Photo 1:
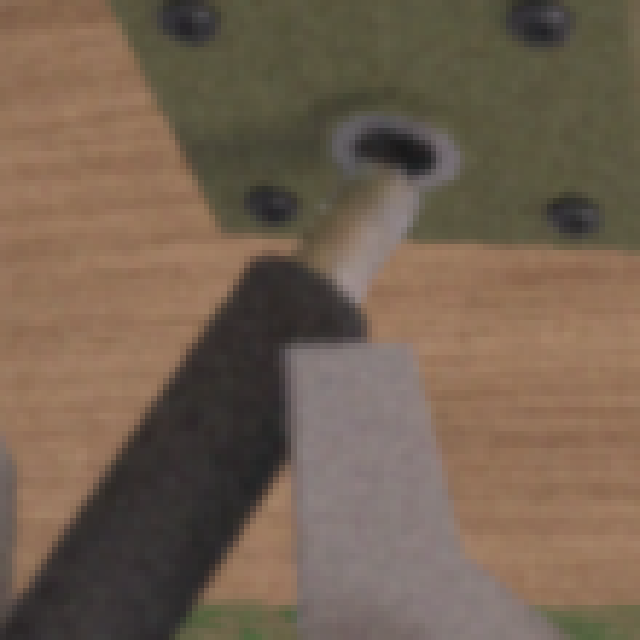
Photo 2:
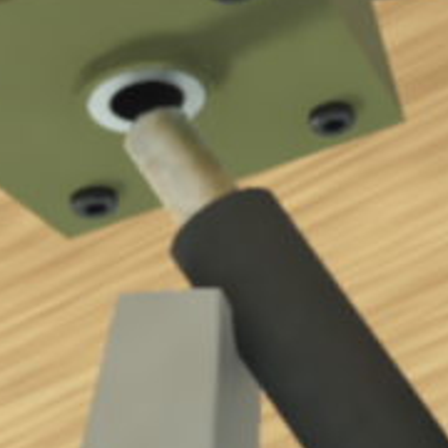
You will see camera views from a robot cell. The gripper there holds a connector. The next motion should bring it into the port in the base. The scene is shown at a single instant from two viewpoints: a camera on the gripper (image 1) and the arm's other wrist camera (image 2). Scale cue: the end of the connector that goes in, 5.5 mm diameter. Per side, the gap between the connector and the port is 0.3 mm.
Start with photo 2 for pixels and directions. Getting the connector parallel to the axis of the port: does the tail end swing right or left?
Left
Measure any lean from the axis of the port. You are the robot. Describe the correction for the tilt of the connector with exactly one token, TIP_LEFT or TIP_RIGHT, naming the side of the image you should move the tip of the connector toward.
TIP_RIGHT
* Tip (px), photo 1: [390, 180]
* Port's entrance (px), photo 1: [395, 153]
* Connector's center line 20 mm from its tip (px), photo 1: [236, 408]
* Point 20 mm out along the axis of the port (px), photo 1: [345, 414]
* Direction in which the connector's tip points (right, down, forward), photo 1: [0.48, -0.77, 0.42]
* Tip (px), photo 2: [151, 124]
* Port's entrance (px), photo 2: [147, 101]
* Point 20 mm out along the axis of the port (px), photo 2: [192, 322]
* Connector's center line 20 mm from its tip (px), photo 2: [285, 315]
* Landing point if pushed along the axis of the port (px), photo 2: [146, 101]
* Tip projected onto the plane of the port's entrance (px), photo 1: [395, 153]
